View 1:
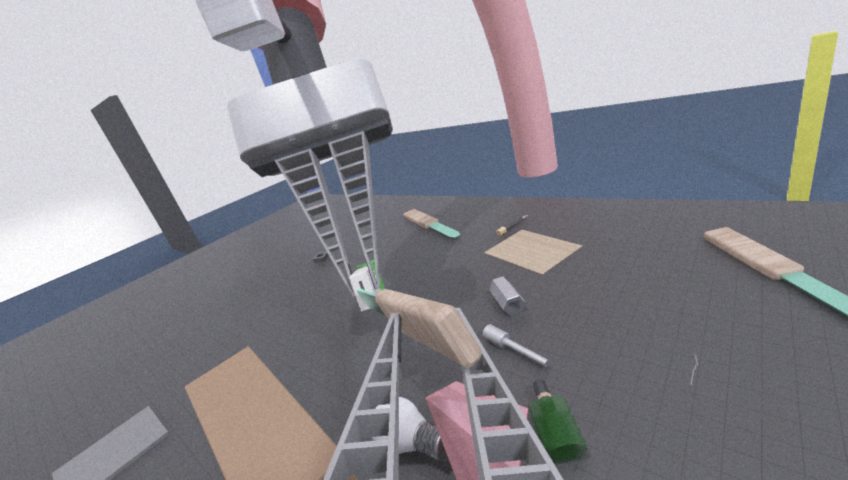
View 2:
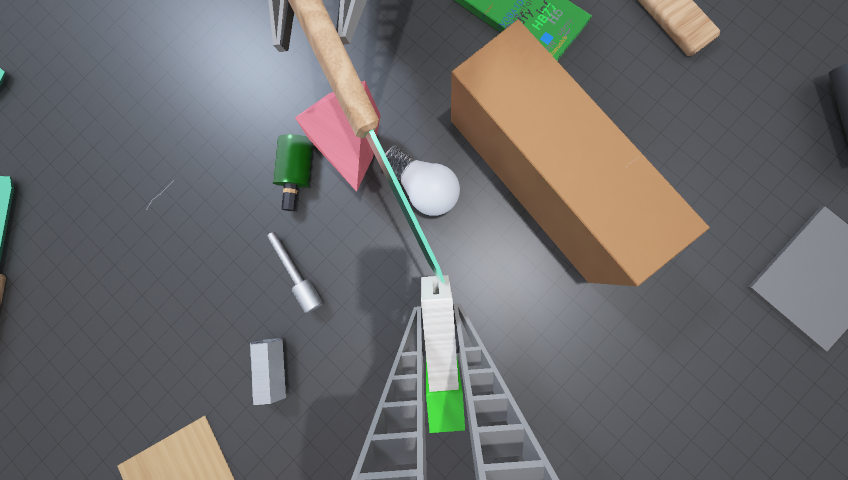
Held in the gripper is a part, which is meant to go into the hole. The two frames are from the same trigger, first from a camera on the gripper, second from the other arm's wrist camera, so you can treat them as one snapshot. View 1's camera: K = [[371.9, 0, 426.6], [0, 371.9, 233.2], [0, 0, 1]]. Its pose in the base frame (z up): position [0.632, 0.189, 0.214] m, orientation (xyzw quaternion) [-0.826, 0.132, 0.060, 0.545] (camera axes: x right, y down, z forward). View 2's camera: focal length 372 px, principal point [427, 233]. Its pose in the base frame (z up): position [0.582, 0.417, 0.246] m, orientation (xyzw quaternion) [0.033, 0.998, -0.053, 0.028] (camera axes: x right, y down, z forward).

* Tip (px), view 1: [361, 297]
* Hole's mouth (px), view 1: [363, 291]
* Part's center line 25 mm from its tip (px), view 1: [370, 300]
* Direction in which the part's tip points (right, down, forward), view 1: [-0.39, 0.06, 0.92]
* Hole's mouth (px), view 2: [435, 286]
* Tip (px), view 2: [441, 280]
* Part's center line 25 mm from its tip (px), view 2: [416, 230]
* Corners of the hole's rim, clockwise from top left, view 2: [432, 280], [438, 279], [439, 294], [433, 294]
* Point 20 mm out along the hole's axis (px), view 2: [432, 242]
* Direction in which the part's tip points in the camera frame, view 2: [0.43, 0.88, 0.21]
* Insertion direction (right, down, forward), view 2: [0.08, 0.96, 0.25]
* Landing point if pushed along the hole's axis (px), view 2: [441, 283]
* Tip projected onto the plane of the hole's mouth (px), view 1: [361, 296]
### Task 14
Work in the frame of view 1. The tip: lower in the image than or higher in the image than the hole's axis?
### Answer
Lower
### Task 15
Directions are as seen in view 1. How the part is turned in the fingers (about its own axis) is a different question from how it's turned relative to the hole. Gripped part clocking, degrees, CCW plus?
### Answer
+30.2°
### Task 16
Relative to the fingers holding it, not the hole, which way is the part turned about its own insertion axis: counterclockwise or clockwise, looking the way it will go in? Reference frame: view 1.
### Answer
Counterclockwise
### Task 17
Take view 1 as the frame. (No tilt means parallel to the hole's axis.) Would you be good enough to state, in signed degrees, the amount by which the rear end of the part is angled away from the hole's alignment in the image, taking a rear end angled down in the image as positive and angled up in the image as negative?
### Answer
-5.4°
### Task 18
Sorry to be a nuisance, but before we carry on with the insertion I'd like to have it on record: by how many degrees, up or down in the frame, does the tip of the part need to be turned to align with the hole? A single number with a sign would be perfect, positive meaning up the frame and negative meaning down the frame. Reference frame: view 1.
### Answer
+5.4°
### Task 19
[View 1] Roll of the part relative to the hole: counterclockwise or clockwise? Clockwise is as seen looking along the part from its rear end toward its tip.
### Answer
Counterclockwise
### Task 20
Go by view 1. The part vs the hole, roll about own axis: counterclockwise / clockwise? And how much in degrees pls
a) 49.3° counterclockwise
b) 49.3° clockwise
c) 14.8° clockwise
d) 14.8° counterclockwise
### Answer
d
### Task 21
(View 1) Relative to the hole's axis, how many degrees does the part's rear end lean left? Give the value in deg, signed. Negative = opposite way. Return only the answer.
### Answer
-19.8
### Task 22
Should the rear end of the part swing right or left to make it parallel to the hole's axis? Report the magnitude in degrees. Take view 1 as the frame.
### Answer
19.8° left
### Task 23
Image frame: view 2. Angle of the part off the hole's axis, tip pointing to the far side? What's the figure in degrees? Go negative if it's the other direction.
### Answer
-1.1
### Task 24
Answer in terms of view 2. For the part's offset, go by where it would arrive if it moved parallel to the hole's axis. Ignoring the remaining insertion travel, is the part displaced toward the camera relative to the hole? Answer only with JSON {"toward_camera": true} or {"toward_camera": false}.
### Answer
{"toward_camera": false}
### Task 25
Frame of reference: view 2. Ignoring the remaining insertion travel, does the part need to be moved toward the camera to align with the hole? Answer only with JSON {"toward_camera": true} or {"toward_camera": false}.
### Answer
{"toward_camera": true}
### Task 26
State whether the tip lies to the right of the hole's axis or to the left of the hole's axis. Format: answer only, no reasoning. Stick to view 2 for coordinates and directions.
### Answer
Right
